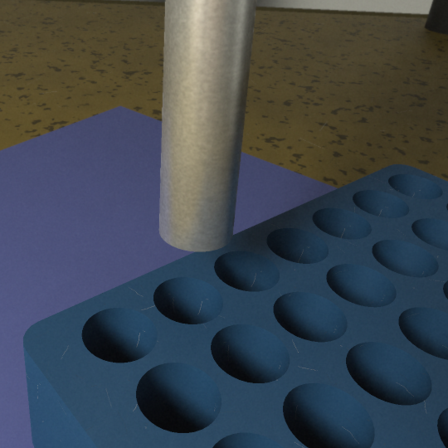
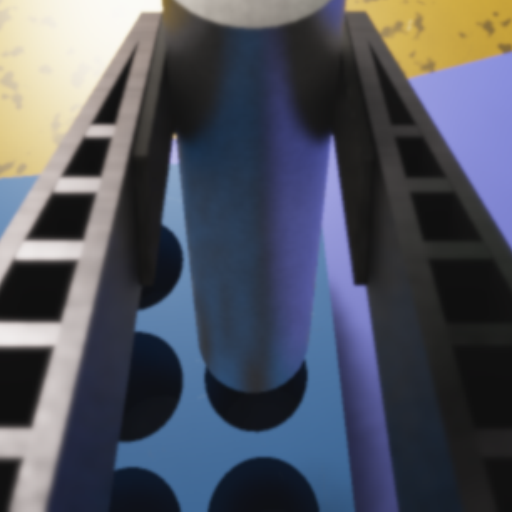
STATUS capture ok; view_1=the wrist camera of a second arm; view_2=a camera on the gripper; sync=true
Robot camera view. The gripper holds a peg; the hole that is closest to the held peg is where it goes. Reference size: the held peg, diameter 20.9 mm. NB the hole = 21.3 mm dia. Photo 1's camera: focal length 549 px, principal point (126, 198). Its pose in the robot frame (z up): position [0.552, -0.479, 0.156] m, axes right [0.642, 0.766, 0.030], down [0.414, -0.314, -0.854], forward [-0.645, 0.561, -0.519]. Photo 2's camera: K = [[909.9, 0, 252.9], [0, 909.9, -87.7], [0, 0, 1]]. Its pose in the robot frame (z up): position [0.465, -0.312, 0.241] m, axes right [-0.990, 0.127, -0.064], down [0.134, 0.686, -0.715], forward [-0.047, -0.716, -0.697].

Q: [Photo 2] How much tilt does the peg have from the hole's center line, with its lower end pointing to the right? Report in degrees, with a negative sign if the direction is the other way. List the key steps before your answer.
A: Lower end at (253, 332)
50 mm back along its center line: (253, 198)
If it were straight, that would be at (231, 199)
The difference has a component of 21.5 px to the right
At about 6.78 px/mm, that's 21.5 / 6.78 = 3.2 mm
Its back end leans asin(3.2 / 50) = 4° that way, so its lower end points to the left
Final answer: -4
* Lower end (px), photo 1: (195, 231)
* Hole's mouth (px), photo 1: (188, 299)
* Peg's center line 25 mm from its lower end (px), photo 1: (200, 150)
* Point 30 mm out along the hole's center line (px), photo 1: (197, 217)
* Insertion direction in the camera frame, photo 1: [-0.03, 0.85, 0.52]
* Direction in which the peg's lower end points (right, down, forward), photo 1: [0.00, 0.88, 0.47]
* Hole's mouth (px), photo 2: (255, 374)
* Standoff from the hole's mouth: 24.3 mm
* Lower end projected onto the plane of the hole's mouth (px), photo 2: (261, 379)
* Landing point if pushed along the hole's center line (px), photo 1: (188, 296)

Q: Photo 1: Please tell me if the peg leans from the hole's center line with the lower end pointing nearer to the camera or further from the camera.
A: Nearer

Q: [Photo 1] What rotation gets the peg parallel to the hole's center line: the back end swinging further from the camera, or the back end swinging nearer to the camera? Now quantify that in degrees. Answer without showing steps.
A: 3 degrees nearer
